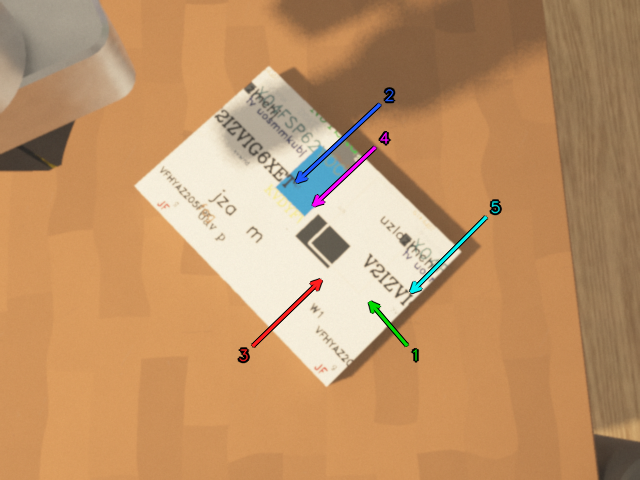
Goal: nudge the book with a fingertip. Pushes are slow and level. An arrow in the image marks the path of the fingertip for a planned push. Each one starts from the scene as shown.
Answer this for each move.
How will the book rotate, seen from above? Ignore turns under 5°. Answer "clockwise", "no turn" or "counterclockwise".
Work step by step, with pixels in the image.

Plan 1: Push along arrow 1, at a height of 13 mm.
Center of mass: (296, 222)
Path: (406, 344) to (370, 303)
Looking along the push, its line passes 2 mm right of the center of mass.
That leaves almost no lever to turn it.
Answer: no turn

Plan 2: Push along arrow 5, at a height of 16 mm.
Center of mass: (296, 222)
Path: (485, 217) to (411, 291)
Looking along the push, its line passes 95 mm left of the center of mass.
Pushing on the left turns it clockwise.
Answer: clockwise
